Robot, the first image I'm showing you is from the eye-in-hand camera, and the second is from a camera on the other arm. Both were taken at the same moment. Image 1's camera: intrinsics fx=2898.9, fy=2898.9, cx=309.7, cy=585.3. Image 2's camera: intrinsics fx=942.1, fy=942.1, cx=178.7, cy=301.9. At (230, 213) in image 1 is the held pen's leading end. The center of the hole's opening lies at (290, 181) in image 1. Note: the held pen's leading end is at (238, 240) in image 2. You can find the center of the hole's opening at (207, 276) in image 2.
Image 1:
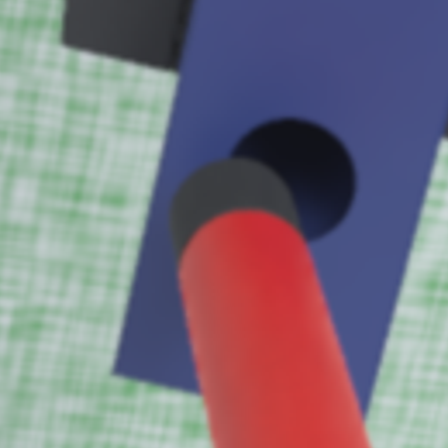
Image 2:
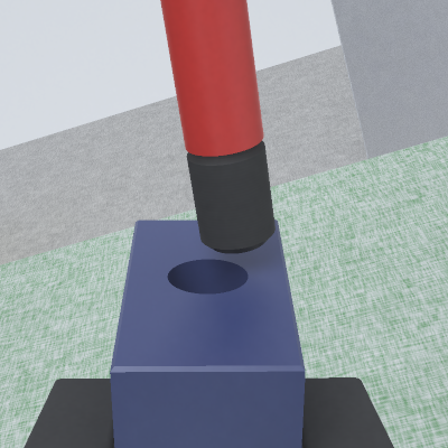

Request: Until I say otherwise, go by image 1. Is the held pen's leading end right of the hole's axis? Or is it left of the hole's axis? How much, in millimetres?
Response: 4 mm left
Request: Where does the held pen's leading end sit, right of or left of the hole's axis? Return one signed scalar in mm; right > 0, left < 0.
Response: -4
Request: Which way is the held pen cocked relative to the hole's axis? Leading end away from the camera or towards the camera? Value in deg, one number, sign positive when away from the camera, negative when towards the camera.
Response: 1
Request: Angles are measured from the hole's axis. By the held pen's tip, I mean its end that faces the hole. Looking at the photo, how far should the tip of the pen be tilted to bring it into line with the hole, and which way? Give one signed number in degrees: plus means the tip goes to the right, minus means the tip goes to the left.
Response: 8°
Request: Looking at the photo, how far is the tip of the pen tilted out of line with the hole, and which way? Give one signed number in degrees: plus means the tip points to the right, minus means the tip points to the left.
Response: -8°
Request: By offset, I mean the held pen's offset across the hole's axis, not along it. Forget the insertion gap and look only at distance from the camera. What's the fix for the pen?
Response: Move it toward the camera.
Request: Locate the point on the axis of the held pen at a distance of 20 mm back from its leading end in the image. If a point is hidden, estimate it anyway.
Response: (258, 324)
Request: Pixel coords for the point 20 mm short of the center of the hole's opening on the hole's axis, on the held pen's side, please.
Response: (275, 288)
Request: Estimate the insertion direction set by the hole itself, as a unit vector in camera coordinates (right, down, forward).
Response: [0.04, -0.44, 0.90]
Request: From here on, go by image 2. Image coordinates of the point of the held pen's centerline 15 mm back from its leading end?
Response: (219, 108)
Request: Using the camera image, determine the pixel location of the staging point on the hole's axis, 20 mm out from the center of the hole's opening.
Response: (206, 94)
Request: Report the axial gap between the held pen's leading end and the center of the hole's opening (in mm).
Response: 3
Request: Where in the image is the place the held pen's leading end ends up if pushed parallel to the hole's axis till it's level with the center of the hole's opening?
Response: (238, 268)
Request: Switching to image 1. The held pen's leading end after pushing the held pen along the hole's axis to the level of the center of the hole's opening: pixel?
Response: (233, 197)
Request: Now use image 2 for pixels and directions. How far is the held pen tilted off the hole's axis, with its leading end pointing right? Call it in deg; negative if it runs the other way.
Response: 8
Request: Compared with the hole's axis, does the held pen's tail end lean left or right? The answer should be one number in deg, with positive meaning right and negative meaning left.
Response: -8
